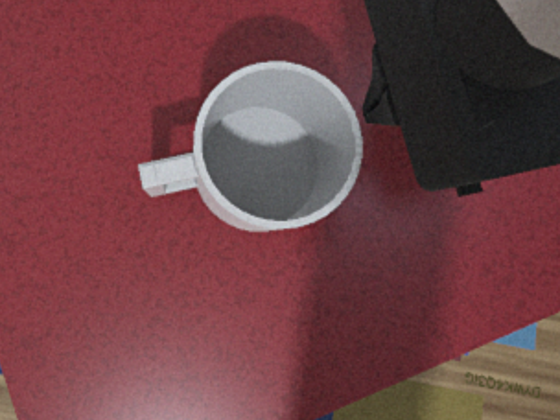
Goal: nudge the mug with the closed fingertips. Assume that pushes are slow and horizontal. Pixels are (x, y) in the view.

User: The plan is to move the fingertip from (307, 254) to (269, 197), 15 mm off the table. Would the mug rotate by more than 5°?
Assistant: No.
